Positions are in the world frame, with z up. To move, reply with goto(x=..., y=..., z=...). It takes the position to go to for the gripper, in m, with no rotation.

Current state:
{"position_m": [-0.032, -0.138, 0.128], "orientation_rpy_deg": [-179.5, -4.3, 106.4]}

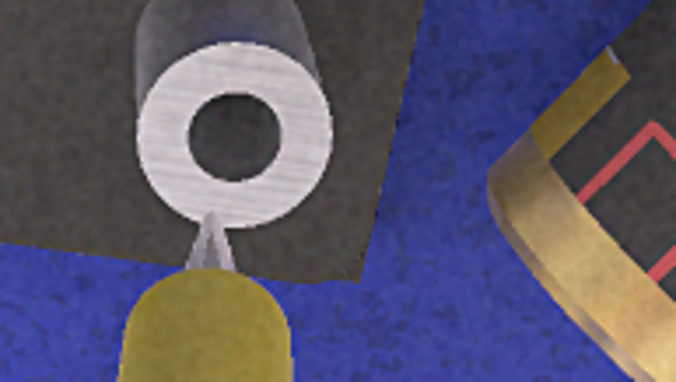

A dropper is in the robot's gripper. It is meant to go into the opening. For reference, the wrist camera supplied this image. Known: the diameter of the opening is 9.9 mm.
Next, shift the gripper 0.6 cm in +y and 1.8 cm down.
goto(x=-0.032, y=-0.132, z=0.110)
